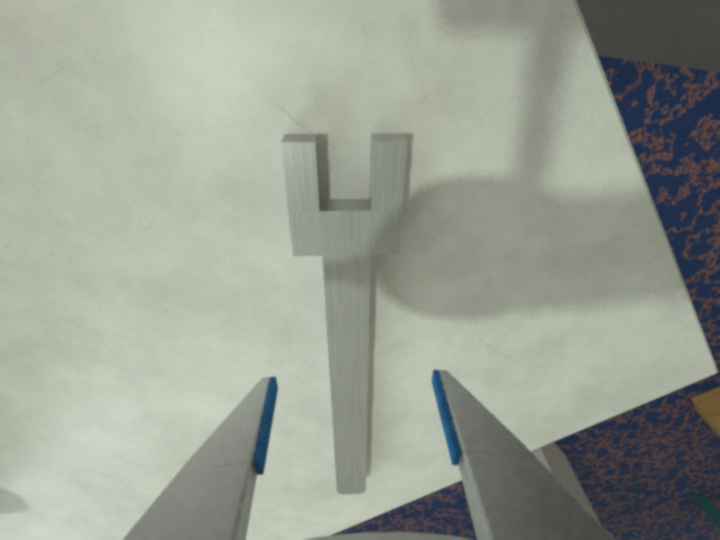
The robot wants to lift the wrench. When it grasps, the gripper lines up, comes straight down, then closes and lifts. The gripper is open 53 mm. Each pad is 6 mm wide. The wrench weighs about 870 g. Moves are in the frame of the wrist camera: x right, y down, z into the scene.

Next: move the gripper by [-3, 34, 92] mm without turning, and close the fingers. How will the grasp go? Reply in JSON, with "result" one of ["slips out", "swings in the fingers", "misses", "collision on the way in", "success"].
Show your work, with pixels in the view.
Open fingertips: [306, 393] and [397, 389]
Their height above the table: 29 mm
Way in: clear.
Between the pads: nothing. They close 15 mm short of it.
Answer: {"result": "misses"}

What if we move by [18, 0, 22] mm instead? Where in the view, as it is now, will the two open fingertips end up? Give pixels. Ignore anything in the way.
[335, 365] and [466, 359]

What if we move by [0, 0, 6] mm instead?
[280, 376] and [428, 370]
